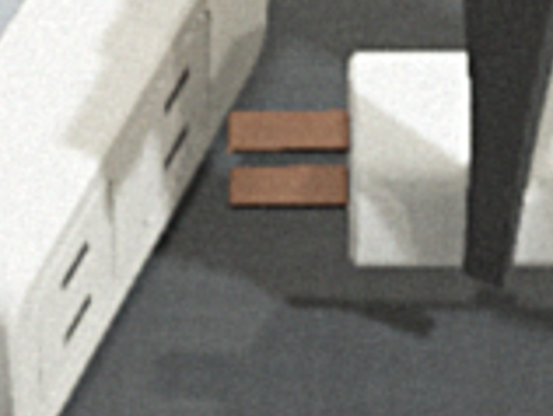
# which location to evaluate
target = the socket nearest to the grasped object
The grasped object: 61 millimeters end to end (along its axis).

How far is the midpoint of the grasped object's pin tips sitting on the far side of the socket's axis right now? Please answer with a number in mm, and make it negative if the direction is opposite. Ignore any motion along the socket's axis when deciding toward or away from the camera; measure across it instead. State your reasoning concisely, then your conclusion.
Tip at (228, 161), socket at (176, 119)
Gap along the axis ≈ 8.0 mm
Pushed straight in, it lands at (175, 142)
Its miss has a component of 7.4 px away from the camera
Scale that way ≈ 1.79 px/mm
Offset = 7.4 / 1.79 = 4.1 mm
Answer: +4.1
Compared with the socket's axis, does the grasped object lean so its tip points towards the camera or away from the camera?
towards
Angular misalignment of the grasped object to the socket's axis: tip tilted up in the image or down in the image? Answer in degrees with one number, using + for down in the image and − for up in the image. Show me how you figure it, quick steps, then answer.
Tip at (228, 161)
30 mm back along its center line: (445, 159)
If it were straight, that would be at (430, 234)
The difference has a component of 75.7 px up in the image
At about 7.28 px/mm, that's 75.7 / 7.28 = 10.4 mm
Its back end leans asin(10.4 / 30) = 20° that way, so its tip points down in the image
Answer: +20
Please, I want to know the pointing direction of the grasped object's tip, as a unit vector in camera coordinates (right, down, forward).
[-1.00, 0.01, 0.02]
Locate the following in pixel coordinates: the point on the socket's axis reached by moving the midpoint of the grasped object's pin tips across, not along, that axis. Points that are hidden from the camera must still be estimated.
(229, 139)
